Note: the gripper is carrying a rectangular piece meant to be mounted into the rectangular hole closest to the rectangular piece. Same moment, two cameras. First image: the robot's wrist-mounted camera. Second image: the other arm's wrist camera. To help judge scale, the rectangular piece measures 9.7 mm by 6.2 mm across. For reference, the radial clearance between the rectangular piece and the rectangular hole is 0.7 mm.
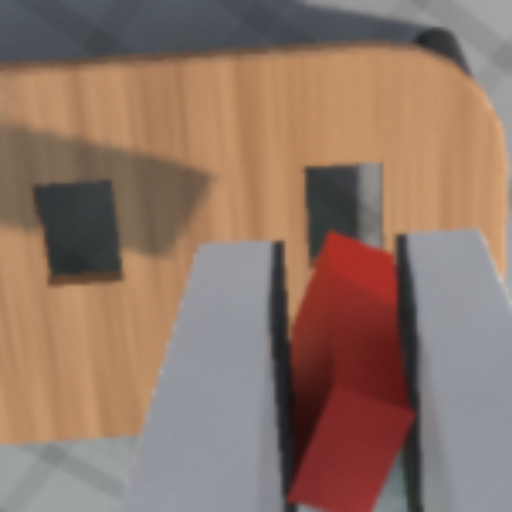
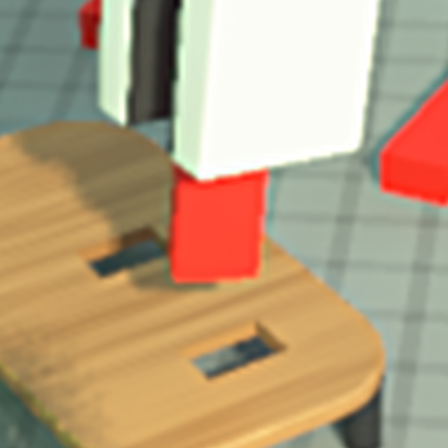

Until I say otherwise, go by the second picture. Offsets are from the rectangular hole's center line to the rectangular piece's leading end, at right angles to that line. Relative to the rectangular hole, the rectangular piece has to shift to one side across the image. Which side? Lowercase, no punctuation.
right

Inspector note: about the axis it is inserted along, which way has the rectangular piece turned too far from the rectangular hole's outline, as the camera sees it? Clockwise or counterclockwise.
clockwise

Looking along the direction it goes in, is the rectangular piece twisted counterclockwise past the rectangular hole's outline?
No.

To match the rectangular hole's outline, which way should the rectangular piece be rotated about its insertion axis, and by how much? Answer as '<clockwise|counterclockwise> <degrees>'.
counterclockwise 22.9

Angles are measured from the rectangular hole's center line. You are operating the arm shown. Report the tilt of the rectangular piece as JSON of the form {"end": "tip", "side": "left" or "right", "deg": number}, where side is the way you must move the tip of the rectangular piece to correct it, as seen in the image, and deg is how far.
{"end": "tip", "side": "right", "deg": 6.1}

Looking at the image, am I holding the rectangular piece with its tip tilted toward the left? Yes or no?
Yes

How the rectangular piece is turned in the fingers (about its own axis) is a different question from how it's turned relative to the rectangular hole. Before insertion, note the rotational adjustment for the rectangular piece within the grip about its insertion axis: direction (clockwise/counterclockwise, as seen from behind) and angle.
Counterclockwise, 23.4°

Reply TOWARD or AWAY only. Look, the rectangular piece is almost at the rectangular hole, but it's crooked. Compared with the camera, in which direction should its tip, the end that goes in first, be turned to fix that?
AWAY

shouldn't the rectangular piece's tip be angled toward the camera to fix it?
no

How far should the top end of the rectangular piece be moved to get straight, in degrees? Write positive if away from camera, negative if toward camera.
-7.4°
